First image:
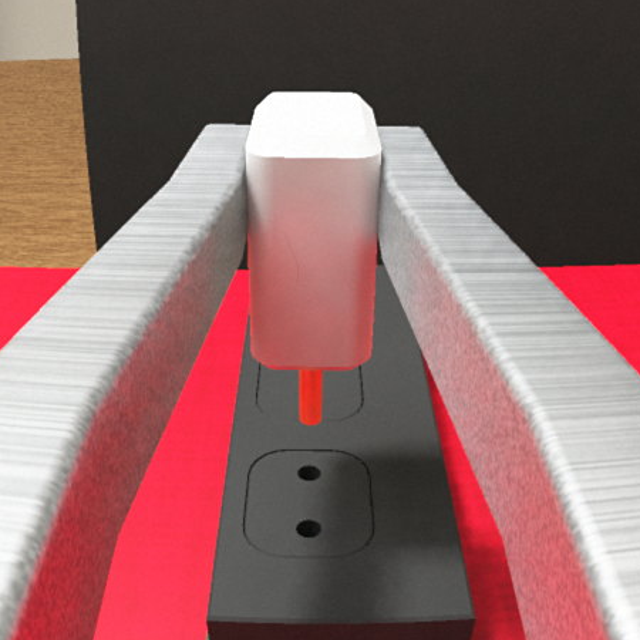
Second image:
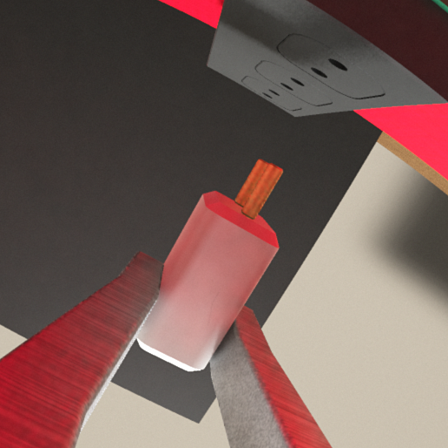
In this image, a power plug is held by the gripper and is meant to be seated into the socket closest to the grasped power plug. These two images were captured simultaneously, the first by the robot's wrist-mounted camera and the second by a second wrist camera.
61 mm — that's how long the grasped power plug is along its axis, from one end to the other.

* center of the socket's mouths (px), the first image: (308, 499)
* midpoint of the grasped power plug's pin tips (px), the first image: (310, 392)
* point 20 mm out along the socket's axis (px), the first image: (309, 435)
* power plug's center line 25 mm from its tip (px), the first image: (311, 289)
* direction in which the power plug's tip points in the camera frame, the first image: [-0.02, 0.93, 0.37]
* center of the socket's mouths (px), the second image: (327, 68)
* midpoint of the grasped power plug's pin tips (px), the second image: (270, 163)
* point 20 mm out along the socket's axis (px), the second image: (293, 127)
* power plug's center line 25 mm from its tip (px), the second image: (226, 239)
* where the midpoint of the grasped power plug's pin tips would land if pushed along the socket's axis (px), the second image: (327, 68)
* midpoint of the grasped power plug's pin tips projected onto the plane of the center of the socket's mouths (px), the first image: (310, 500)
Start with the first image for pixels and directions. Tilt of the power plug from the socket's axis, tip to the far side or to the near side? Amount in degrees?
0°
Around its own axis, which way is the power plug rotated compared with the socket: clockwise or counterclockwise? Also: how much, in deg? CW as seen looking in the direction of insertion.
0°
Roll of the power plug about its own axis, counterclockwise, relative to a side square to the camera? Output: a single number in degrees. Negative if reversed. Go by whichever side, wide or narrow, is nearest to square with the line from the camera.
0
